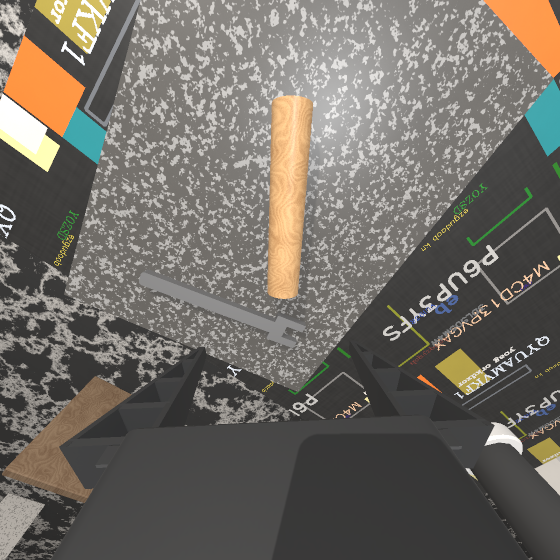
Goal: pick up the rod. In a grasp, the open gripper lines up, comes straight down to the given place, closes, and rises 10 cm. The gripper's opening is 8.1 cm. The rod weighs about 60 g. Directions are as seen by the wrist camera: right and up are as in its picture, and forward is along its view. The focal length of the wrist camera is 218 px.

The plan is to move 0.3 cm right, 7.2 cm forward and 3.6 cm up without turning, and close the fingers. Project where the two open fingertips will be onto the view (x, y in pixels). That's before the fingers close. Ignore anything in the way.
(236, 284) and (326, 281)

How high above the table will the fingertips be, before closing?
2.4 cm

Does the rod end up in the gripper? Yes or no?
No
